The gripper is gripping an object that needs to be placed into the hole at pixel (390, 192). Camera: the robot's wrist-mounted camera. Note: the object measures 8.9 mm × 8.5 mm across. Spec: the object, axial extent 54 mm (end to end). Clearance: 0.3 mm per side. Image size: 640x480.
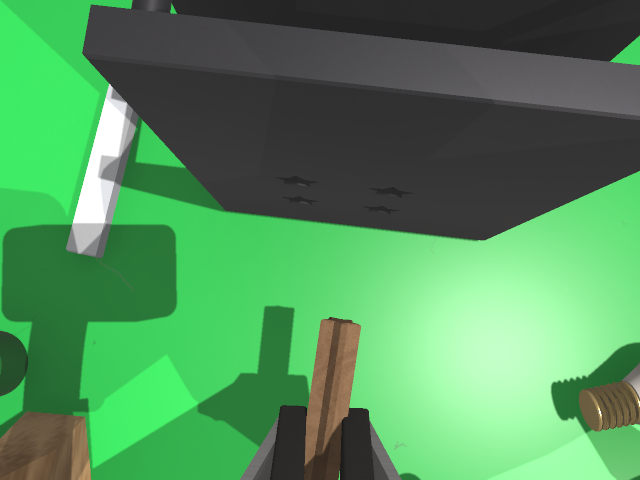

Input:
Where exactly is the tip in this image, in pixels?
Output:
(341, 320)

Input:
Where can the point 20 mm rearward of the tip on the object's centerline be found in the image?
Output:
(328, 409)

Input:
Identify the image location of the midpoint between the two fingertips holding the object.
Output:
(323, 427)

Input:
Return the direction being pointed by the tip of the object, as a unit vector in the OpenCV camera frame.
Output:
[0.14, -0.99, -0.02]

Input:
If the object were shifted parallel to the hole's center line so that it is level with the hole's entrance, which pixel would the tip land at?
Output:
(355, 193)

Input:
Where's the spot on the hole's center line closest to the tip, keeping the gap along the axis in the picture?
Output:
(376, 325)

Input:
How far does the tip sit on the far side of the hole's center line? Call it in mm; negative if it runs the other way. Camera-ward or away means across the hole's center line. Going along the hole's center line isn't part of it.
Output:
+5.1

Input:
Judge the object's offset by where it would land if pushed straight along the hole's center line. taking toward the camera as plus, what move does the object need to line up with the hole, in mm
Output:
+5.1 mm

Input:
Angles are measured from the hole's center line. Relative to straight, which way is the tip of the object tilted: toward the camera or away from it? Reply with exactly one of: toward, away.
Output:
toward

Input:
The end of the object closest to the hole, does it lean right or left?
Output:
It leans right.

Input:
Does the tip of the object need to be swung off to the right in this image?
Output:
No.
